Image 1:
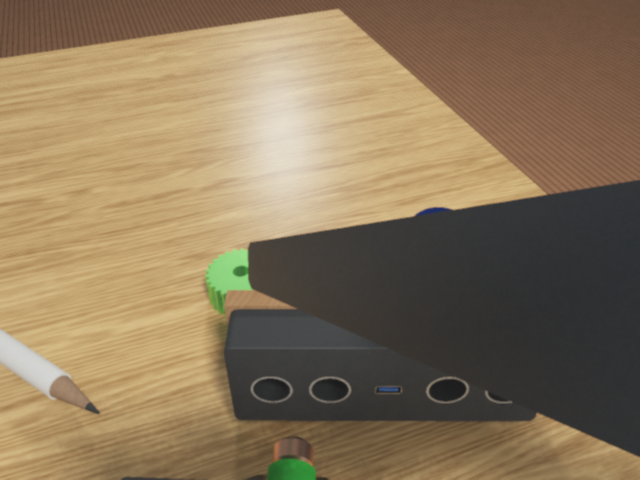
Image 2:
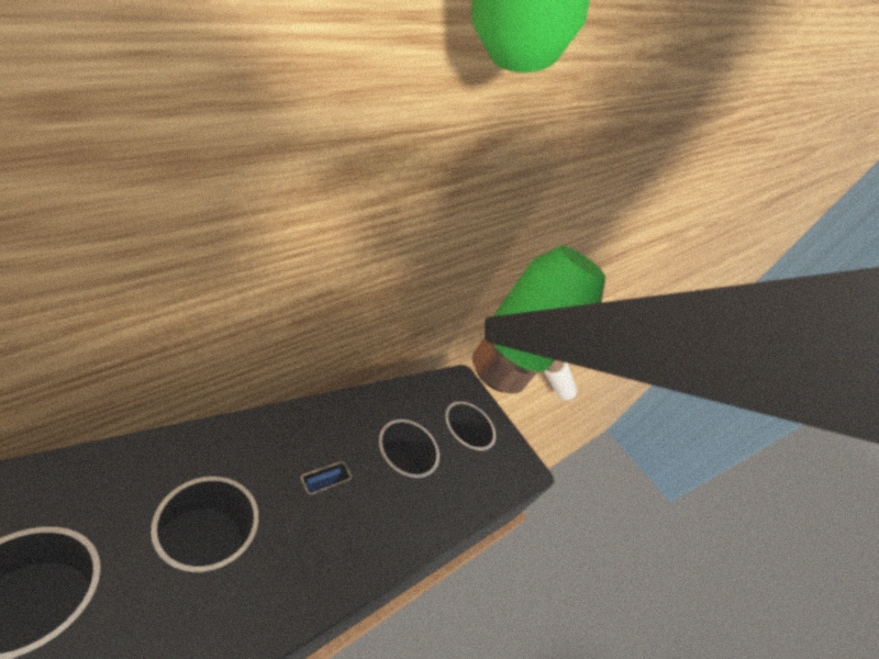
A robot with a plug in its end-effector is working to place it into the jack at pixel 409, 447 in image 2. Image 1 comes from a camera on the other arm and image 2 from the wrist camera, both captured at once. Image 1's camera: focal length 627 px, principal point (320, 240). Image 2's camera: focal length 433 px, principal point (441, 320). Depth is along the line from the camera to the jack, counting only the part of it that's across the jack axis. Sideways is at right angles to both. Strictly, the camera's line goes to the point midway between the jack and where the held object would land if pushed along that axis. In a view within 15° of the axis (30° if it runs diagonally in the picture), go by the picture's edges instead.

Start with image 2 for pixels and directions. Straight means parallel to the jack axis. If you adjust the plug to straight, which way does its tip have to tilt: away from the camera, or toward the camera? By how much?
Away from the camera, 2 degrees
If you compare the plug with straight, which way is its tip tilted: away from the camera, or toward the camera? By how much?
Toward the camera, 2 degrees
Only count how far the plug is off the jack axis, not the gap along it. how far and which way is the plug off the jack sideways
7.1 mm right
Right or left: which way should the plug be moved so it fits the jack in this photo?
left
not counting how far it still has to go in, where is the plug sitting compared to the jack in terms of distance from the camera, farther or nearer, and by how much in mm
farther, 15.3 mm
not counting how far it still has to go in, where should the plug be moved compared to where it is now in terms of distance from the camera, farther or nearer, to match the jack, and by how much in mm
nearer, 15.3 mm
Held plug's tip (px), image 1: (294, 443)
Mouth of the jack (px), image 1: (330, 390)
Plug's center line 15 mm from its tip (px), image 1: (291, 473)
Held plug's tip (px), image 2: (493, 376)
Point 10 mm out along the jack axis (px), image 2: (423, 429)
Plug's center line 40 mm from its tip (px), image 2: (572, 274)
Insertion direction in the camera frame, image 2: [-0.46, 0.72, 0.53]
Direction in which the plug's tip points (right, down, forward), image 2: [-0.46, 0.74, 0.49]
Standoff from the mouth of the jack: 31.4 mm
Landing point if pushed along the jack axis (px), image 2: (446, 434)
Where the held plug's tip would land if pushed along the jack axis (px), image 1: (297, 389)
